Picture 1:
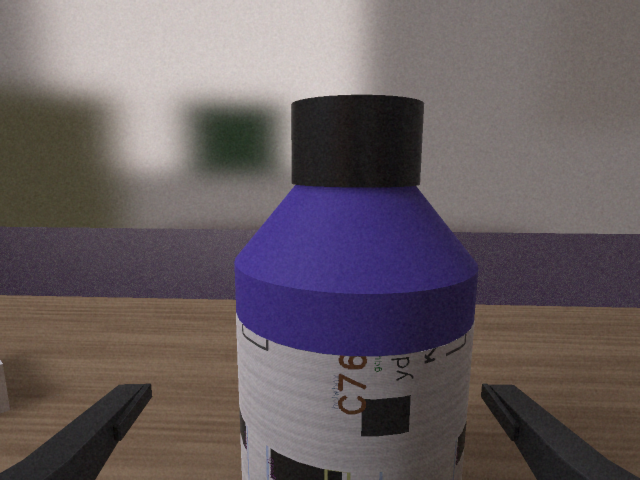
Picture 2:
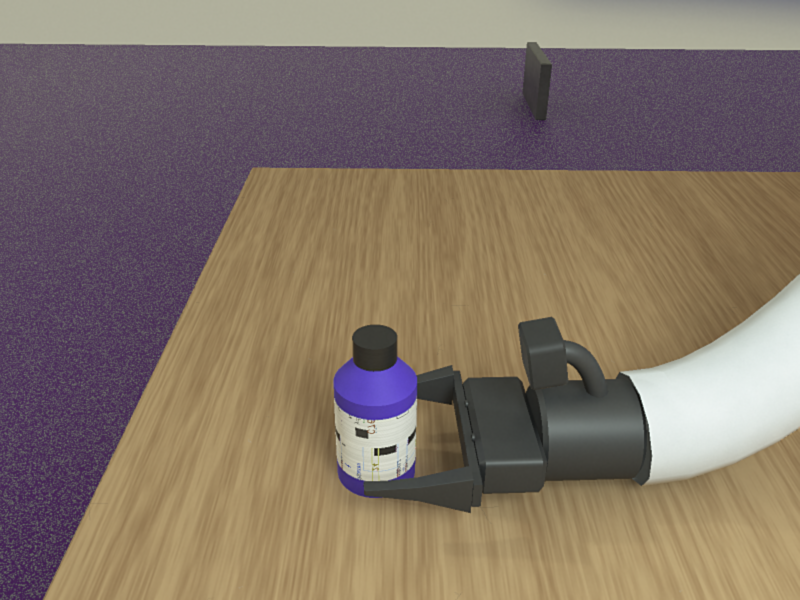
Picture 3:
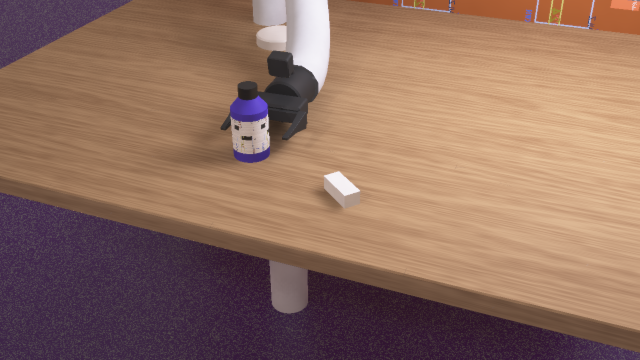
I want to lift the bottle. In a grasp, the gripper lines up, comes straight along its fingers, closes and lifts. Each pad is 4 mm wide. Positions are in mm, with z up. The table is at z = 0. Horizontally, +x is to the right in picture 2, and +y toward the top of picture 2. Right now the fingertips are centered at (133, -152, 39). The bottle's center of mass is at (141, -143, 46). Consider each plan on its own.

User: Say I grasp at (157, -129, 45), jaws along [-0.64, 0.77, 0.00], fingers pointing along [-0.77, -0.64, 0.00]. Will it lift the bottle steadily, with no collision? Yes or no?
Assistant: No

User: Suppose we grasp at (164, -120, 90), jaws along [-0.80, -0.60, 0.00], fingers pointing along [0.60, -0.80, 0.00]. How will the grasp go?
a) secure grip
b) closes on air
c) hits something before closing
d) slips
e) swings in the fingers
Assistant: c

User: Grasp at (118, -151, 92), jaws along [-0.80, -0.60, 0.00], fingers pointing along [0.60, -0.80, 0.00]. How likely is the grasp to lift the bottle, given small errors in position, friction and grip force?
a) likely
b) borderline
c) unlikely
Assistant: c

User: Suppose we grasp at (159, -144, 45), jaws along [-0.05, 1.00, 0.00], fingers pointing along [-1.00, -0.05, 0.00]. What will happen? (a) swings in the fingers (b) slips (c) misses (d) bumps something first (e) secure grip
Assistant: b

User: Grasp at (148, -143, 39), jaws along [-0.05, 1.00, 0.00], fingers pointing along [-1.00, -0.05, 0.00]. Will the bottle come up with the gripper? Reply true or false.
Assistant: true

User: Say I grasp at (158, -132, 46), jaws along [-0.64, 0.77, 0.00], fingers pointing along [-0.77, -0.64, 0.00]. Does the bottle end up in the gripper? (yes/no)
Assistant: no
